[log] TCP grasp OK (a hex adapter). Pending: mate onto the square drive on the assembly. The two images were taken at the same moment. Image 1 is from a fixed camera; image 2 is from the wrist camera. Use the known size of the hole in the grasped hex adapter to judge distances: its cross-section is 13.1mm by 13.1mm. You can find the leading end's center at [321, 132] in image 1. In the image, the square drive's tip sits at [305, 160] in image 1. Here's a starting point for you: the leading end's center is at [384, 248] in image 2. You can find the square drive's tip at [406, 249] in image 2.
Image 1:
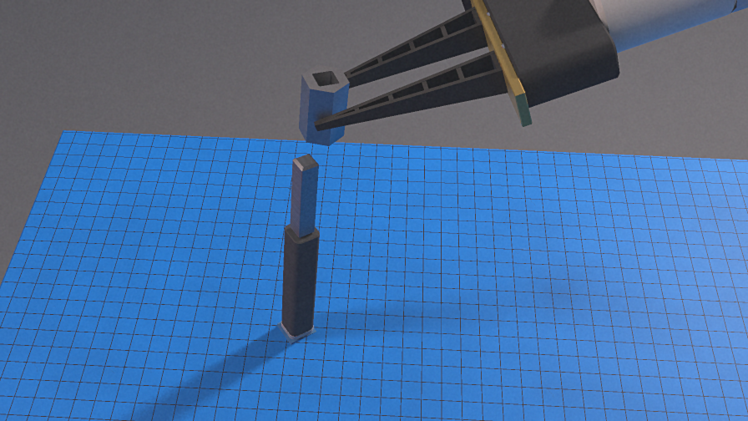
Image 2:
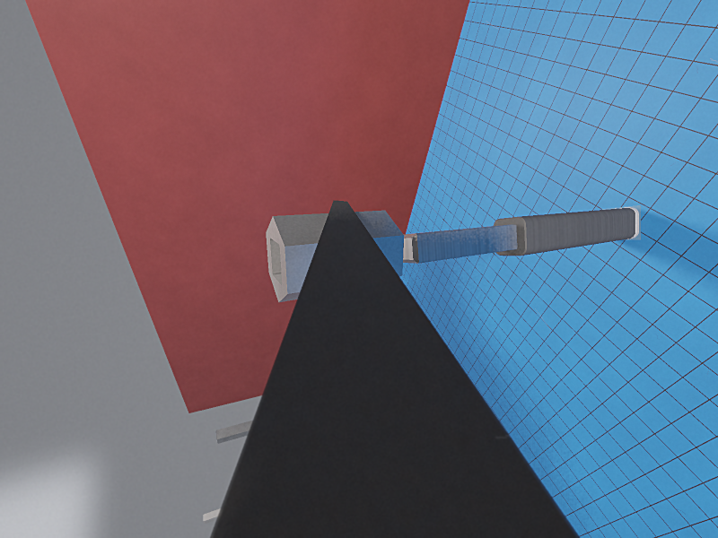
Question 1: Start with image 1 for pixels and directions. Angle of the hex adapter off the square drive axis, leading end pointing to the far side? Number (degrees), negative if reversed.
-0.5

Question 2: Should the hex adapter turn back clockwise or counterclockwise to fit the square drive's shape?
counterclockwise

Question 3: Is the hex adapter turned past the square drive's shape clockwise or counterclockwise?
clockwise

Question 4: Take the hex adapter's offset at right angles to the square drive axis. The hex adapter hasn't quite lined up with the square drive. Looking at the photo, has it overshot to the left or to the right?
It has overshot to the right.

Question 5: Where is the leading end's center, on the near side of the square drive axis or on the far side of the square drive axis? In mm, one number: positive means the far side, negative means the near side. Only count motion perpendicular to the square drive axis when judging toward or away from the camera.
7.9

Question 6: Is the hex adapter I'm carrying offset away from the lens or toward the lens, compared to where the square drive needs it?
It's offset away from the lens.

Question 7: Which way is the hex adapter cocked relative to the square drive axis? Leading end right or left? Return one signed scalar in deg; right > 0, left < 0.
-0.7

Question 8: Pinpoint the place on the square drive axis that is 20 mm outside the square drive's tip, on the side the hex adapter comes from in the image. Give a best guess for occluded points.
[307, 136]

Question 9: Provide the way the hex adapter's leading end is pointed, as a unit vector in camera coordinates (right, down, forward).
[-0.10, 0.71, 0.70]

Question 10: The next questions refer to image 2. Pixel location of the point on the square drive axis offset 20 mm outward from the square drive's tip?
[365, 253]

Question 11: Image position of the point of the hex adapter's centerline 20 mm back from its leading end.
[336, 254]

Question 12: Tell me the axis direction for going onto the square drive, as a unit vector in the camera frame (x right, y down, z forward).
[0.90, -0.12, 0.43]

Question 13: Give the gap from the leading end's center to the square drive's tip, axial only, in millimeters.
17.5 mm

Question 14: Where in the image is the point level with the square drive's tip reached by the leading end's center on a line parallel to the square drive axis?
[422, 244]

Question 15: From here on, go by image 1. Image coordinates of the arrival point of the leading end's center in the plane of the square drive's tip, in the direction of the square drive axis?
[319, 153]
